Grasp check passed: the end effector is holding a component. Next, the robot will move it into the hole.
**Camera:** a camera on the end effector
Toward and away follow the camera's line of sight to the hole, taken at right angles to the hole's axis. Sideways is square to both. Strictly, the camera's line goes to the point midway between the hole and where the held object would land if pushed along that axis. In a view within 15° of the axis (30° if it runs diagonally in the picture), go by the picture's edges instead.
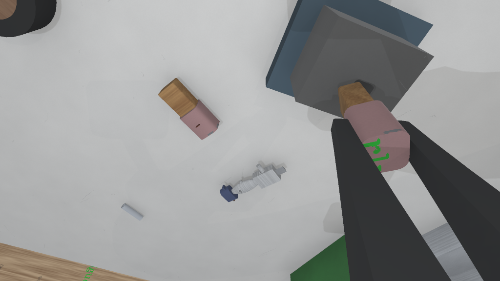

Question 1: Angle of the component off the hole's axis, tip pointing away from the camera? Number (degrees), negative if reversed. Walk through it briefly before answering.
If it were straight, the component would be seen about 32° from end-on
It's seen about 31° from end-on
Its rear end leans 32 - 31 = 1° towards the camera, so its tip points away from the camera
Answer: 1

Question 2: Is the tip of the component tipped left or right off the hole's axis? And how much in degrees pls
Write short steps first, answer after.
Tip at (350, 97)
30 mm back along its center line: (368, 127)
If it were straight, that would be at (369, 127)
The difference has a component of 0.0 px right
At about 2.46 px/mm, that's 0.0 / 2.46 = 0.0 mm
Its rear end leans asin(0.0 / 30) = 0° that way
Answer: 0°

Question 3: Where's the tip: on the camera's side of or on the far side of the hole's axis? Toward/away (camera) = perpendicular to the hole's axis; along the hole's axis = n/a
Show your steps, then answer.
Tip at (350, 97), hole at (357, 96)
Gap along the axis ≈ 6.8 mm
Pushed straight in, it lands at (346, 92)
Its miss has a component of 9.4 px towards the camera
Scale that way ≈ 1.53 px/mm
Offset = 9.4 / 1.53 = 6.1 mm
Answer: camera's side

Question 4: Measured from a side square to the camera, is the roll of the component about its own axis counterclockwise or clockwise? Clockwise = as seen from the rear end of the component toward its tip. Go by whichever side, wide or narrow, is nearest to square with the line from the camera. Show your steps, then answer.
Across its tip, its midline runs from (339, 100) to (360, 95)
Square to the camera, that would run from (340, 103) to (359, 91)
So it's rolled about 21° clockwise
Answer: clockwise

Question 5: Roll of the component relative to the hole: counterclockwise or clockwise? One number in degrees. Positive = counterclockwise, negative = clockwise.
37

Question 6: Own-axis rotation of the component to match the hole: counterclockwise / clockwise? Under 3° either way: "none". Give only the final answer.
clockwise

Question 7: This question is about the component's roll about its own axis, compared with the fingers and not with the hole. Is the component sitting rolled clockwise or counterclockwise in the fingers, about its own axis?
counterclockwise
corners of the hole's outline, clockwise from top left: (356, 79), (375, 86), (358, 112), (340, 105)
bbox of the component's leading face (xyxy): [337, 81, 361, 112]
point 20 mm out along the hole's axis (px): (369, 114)
